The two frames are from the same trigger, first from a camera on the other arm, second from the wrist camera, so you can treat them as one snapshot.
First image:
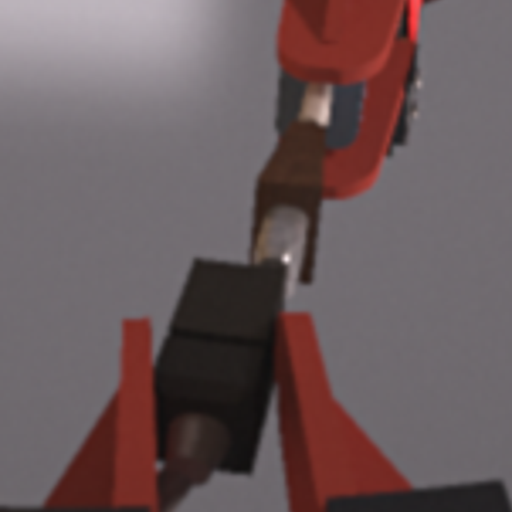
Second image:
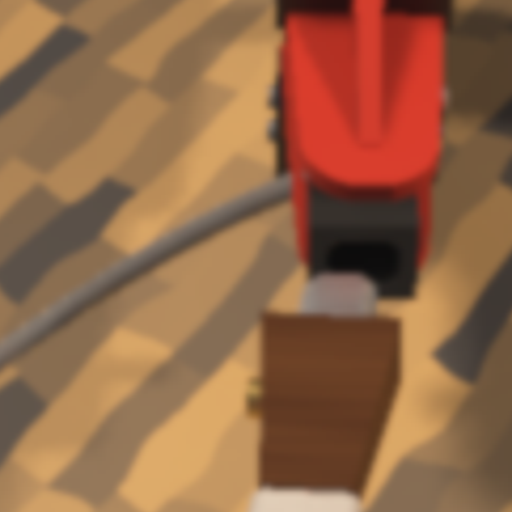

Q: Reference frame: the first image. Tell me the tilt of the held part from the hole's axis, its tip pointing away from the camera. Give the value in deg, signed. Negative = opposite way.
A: -6.2
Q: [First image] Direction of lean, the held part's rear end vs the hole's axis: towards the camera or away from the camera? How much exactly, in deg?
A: Away, 6.2 degrees
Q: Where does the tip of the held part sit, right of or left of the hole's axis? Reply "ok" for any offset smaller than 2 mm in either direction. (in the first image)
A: Right
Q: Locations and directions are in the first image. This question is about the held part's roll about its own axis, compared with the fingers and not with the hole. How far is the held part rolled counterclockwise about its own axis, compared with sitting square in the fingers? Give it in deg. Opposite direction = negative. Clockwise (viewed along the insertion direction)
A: 2.6
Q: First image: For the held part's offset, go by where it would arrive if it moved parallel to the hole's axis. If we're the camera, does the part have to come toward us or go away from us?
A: toward us
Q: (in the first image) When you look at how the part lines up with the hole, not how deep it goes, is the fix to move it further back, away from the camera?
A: No
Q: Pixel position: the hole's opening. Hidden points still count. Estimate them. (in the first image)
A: [239, 308]
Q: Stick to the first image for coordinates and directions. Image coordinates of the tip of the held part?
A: [272, 279]
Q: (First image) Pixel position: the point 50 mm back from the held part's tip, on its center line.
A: [311, 130]
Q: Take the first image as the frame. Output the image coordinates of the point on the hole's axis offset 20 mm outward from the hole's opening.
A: [265, 222]
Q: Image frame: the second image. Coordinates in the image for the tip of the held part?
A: [341, 289]
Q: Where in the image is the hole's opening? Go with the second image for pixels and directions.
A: [363, 263]
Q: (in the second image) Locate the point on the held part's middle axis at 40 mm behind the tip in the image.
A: [308, 489]
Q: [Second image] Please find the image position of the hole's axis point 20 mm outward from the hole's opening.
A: [368, 345]
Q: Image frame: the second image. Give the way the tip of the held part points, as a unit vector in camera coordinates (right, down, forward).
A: [0.13, -0.31, 0.94]
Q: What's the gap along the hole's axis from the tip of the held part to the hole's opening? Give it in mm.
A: 11.0 mm
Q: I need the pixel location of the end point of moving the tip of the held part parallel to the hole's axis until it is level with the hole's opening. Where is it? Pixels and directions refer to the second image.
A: [339, 246]
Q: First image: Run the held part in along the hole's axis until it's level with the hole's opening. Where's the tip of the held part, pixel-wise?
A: [258, 329]
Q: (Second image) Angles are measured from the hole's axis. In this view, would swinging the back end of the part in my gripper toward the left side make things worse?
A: Yes
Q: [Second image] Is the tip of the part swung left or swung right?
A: It's swung right.
